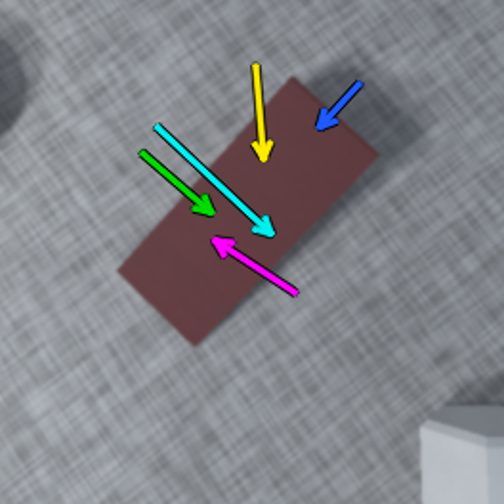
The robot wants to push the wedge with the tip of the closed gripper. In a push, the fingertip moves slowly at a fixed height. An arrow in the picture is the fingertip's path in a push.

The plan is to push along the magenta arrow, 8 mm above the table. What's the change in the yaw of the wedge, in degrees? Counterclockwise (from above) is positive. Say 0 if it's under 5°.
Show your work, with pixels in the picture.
The push goes from (295, 292) to (215, 240).
In the picture, it goes mostly left.
The center of mass is at (266, 188).
The push's line passes below the center of mass.
Pushing left, below the center of mass, turns it clockwise.
Answer: -32
